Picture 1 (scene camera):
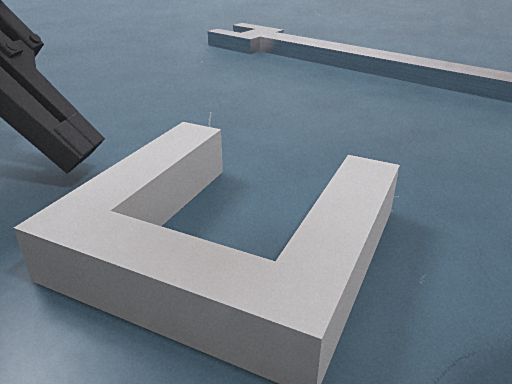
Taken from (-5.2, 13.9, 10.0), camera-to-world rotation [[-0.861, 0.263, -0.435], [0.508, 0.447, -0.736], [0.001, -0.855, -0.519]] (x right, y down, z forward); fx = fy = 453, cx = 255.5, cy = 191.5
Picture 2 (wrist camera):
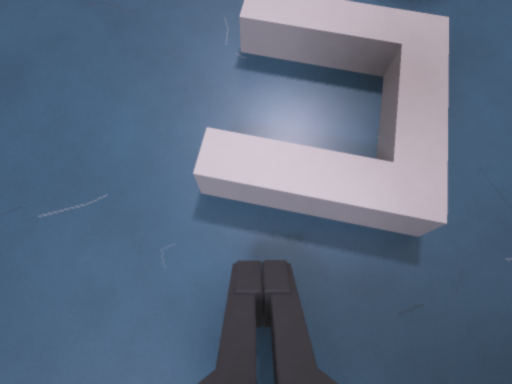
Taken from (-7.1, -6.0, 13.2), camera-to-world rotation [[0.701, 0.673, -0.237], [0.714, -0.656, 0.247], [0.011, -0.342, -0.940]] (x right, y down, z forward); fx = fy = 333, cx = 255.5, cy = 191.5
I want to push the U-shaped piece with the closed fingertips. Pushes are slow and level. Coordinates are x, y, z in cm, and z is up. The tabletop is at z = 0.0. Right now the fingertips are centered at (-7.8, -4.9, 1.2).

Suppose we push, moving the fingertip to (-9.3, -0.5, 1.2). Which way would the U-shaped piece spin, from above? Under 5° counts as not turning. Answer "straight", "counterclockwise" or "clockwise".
straight
